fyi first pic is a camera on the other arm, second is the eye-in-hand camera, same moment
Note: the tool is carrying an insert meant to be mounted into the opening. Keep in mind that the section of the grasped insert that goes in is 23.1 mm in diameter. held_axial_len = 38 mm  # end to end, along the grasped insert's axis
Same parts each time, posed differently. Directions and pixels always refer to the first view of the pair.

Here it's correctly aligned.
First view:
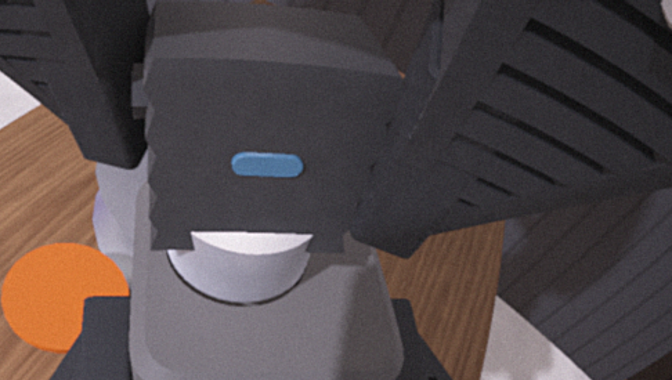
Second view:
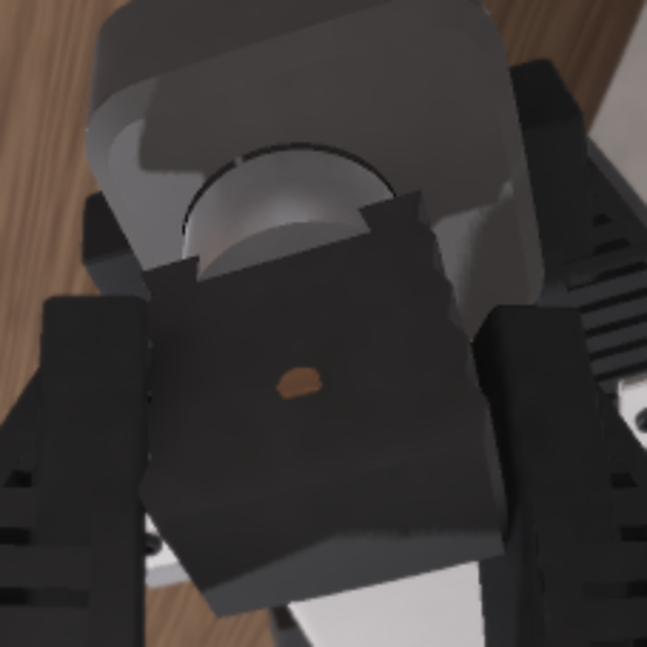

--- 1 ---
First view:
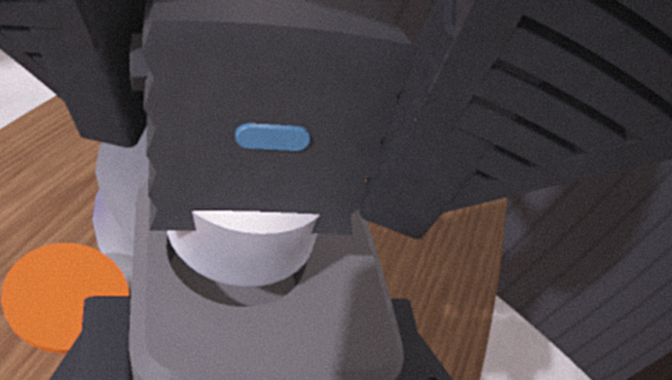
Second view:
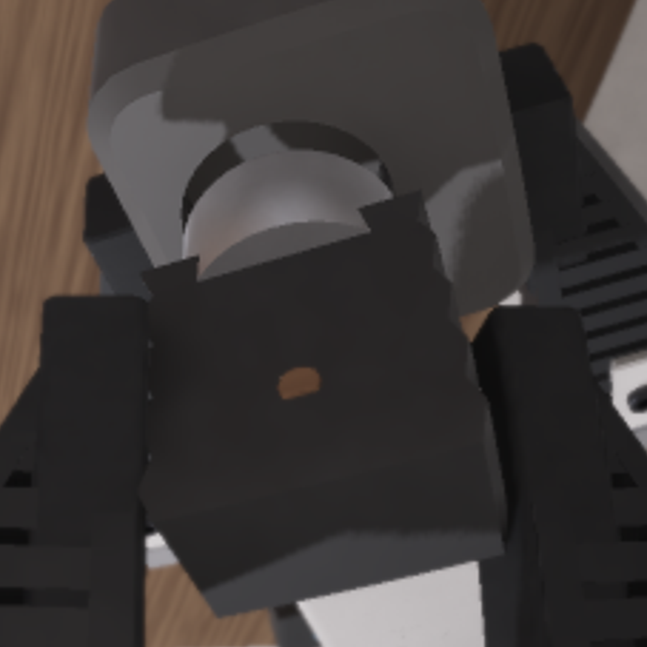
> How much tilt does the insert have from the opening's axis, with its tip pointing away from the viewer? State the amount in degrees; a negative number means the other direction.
0

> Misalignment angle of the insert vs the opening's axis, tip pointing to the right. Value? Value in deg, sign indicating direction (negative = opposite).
0

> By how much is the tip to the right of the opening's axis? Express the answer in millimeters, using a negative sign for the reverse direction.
0

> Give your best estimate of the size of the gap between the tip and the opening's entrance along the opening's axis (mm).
4

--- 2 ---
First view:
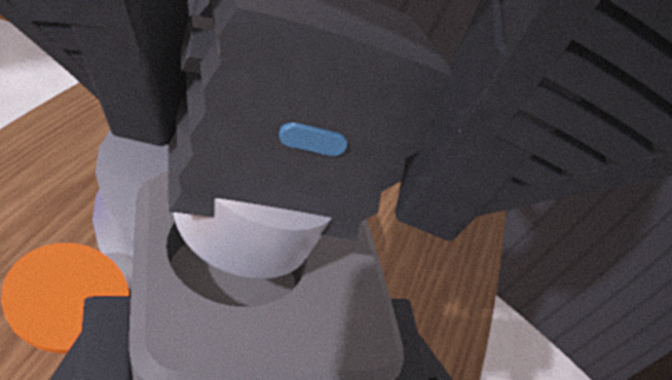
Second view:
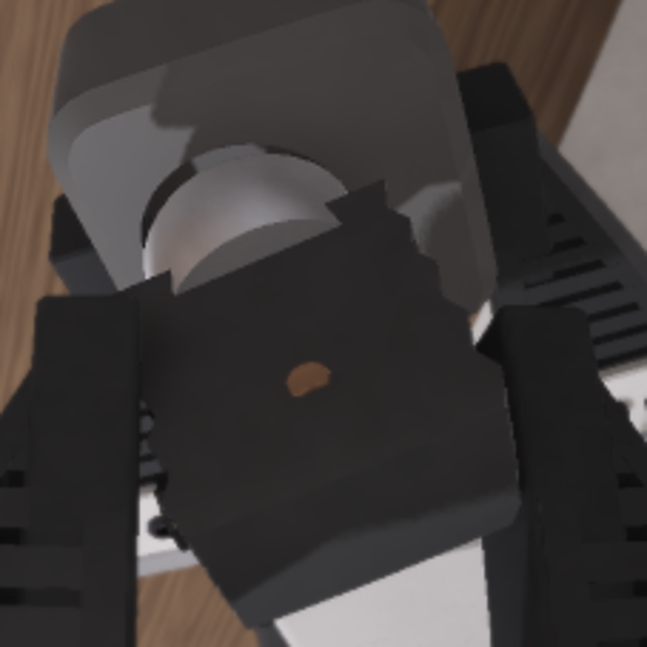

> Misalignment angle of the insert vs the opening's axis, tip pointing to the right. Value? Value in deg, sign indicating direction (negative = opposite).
-11

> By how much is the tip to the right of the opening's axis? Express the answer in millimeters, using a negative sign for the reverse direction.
0

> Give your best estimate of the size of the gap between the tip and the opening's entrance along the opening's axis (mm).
4

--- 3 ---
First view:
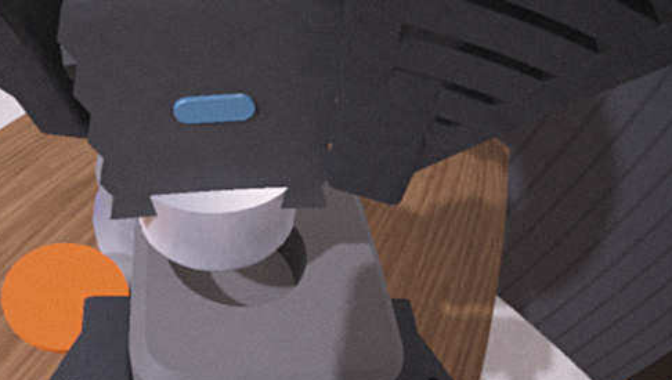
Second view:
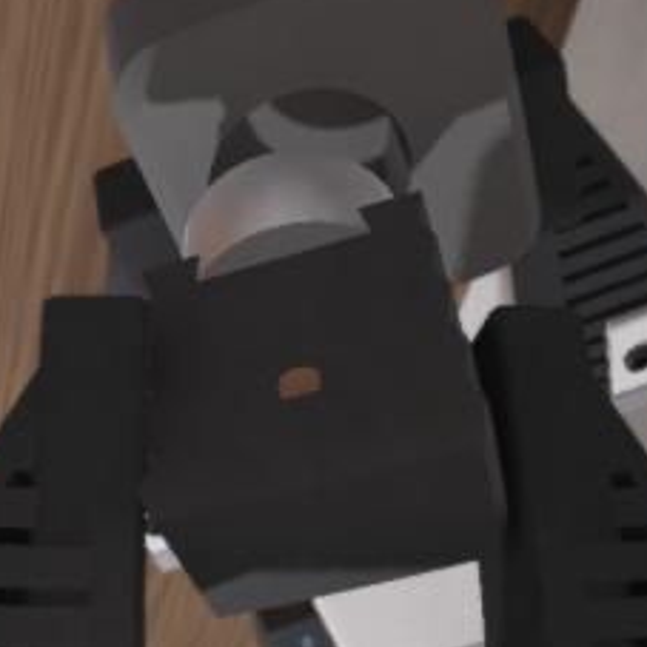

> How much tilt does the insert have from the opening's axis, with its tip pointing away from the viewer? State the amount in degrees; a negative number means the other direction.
+2

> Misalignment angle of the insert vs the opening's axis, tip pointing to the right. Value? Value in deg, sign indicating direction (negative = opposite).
+6

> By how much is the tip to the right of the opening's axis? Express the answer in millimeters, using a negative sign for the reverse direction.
-4

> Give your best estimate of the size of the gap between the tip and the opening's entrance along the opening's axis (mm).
8
